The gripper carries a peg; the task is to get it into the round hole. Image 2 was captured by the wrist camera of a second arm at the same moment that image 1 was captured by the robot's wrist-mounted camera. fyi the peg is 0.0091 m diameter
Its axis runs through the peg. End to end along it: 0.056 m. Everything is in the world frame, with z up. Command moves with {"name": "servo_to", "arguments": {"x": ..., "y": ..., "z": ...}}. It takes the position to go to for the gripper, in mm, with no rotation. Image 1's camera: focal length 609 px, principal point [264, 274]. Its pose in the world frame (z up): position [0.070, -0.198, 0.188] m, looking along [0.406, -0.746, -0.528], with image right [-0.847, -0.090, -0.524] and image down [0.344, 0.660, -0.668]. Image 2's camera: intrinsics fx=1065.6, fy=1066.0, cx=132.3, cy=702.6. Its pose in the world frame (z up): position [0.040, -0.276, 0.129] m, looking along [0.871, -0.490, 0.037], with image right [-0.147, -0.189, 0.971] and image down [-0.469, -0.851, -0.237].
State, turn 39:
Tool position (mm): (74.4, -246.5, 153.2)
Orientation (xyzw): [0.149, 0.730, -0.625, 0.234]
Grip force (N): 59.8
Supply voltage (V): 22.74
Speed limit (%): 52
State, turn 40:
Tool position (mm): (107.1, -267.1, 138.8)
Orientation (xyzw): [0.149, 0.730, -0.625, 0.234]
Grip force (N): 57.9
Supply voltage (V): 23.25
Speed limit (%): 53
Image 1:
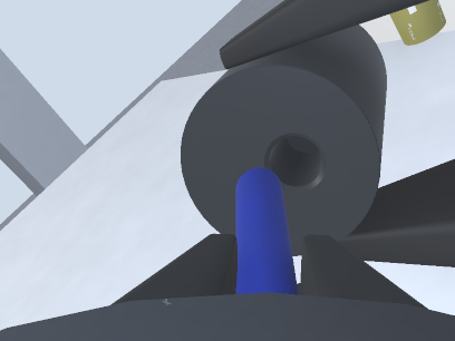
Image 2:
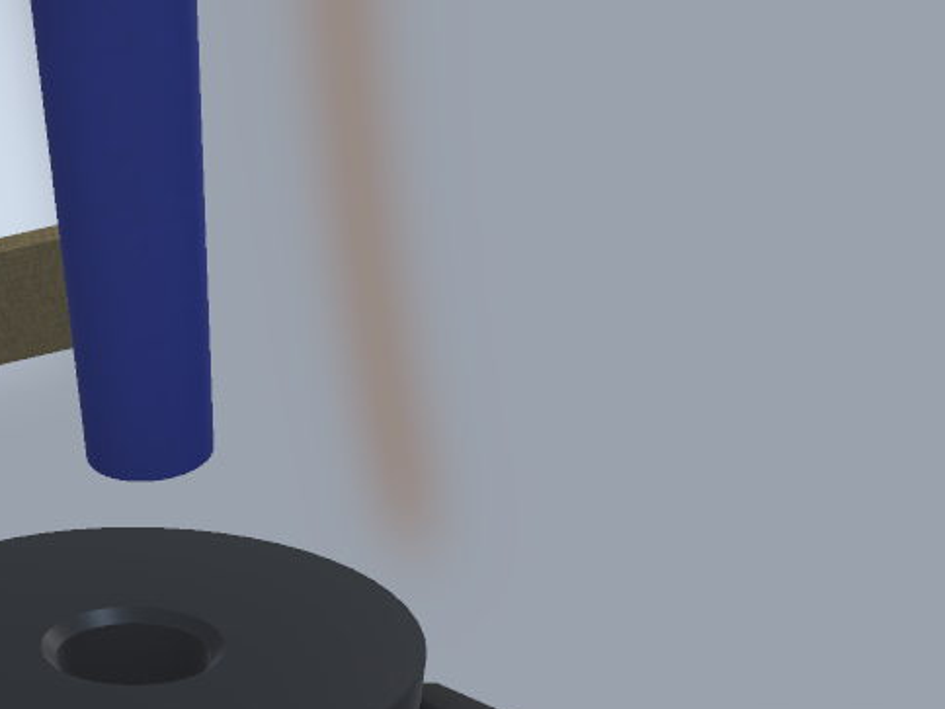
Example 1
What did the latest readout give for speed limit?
53%

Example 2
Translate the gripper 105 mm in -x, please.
{"name": "servo_to", "arguments": {"x": 2.1, "y": -267.1, "z": 138.8}}

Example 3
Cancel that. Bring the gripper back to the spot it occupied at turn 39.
{"name": "servo_to", "arguments": {"x": 74.4, "y": -246.5, "z": 153.2}}

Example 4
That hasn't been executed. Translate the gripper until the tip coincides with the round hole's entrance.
{"name": "servo_to", "arguments": {"x": 102.2, "y": -279.1, "z": 134.5}}
